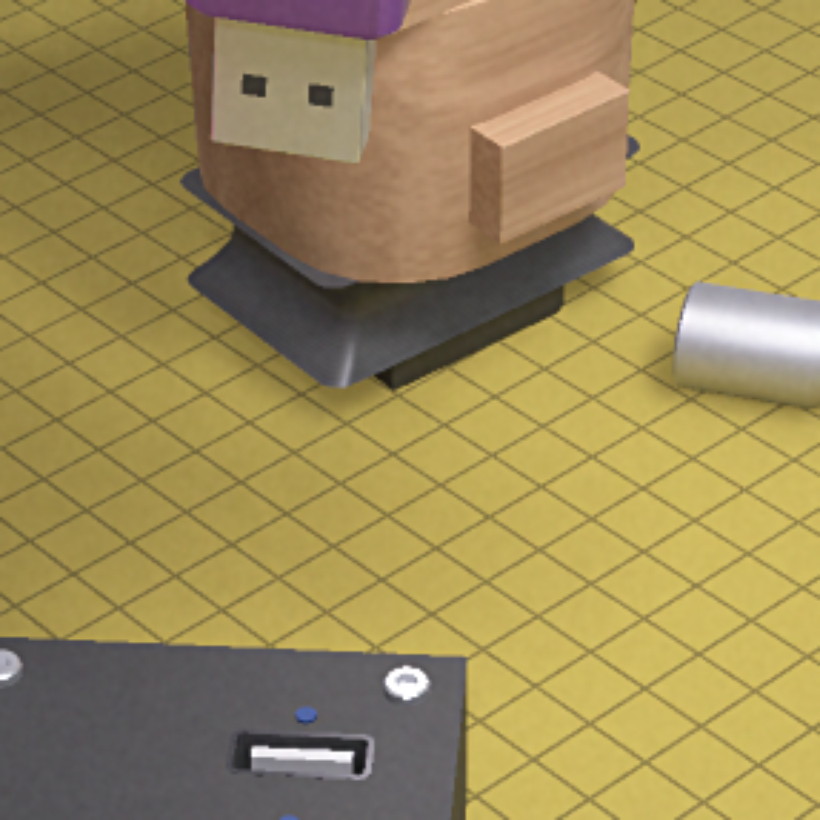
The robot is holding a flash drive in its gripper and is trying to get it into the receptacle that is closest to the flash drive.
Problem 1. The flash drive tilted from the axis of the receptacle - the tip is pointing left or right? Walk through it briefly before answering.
Tip at (289, 139)
10 mm back along its center line: (296, 26)
If it were straight, that would be at (285, 25)
The difference has a component of 11.2 px right
At about 13.03 px/mm, that's 11.2 / 13.03 = 0.9 mm
Its tail end leans asin(0.9 / 10) = 5° that way, so its tip points left
Answer: Left

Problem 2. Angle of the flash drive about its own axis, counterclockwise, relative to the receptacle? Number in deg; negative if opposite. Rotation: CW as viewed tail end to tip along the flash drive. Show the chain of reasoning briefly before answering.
Across its tip, its midline runs from (215, 128) to (364, 150)
Matched to the receptacle, that would run from (214, 132) to (365, 147)
So it's rolled about 6° clockwise
Answer: -6
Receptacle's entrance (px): (300, 754)
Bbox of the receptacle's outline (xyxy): [231, 733, 369, 775]
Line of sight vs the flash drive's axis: 58 degrees
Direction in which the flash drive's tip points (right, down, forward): [-0.04, 0.71, 0.71]
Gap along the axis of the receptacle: 66.4 mm
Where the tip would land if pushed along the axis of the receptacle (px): (316, 756)
